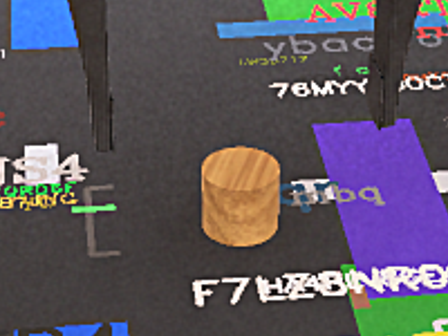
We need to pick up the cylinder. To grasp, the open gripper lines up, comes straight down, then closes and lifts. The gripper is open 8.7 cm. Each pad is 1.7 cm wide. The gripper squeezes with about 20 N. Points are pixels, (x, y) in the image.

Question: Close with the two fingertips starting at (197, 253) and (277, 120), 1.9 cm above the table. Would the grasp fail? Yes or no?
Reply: No
